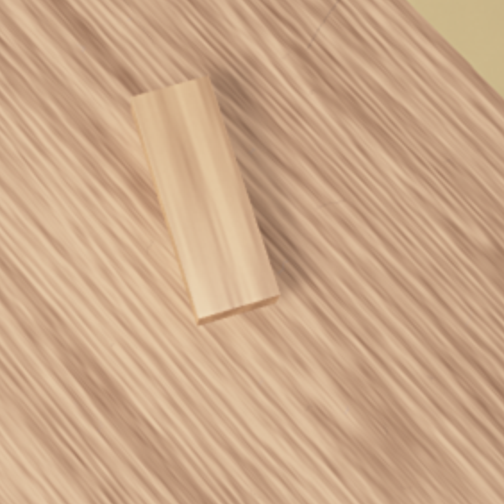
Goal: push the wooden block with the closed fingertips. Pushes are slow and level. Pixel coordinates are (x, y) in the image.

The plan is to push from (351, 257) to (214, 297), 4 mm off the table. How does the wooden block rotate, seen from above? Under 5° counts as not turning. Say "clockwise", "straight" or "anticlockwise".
clockwise
